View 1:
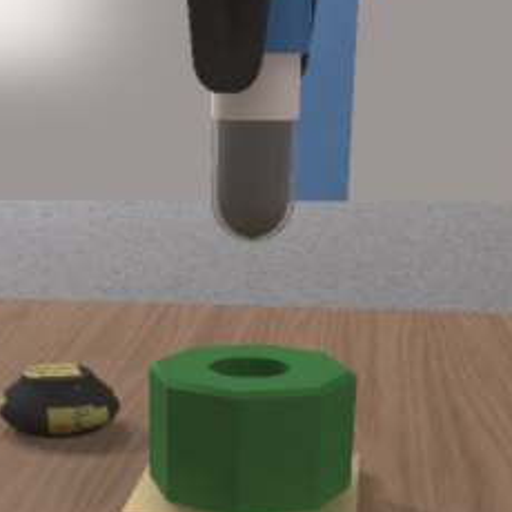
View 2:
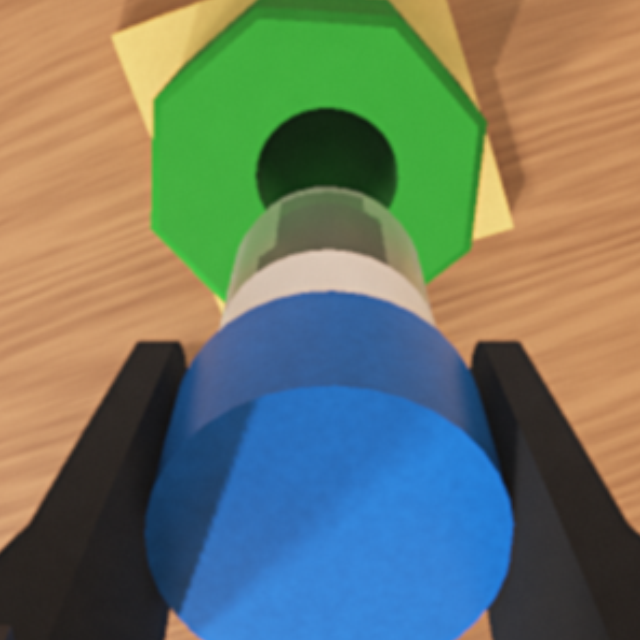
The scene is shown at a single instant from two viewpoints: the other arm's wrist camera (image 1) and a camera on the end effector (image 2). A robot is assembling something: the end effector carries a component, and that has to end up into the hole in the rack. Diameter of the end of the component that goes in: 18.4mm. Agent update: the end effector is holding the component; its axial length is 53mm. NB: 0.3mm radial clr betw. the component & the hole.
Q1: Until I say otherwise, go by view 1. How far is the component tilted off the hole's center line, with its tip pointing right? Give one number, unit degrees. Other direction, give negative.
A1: 0

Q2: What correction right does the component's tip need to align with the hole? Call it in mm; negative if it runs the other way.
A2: 0

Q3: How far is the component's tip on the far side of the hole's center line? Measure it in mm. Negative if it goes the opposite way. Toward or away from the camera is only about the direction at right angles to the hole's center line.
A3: 0
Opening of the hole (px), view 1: (249, 367)
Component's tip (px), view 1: (251, 240)
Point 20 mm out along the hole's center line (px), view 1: (251, 279)
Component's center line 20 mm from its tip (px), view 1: (254, 146)
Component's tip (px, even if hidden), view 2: (326, 250)
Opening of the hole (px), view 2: (326, 176)
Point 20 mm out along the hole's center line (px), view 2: (326, 223)
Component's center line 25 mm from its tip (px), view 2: (327, 350)
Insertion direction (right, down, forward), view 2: [0.00, -0.44, 0.90]
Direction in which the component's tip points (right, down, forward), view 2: [0.00, -0.44, 0.90]
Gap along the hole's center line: 28 mm
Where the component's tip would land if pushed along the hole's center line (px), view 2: (327, 178)
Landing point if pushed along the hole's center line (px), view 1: (248, 366)
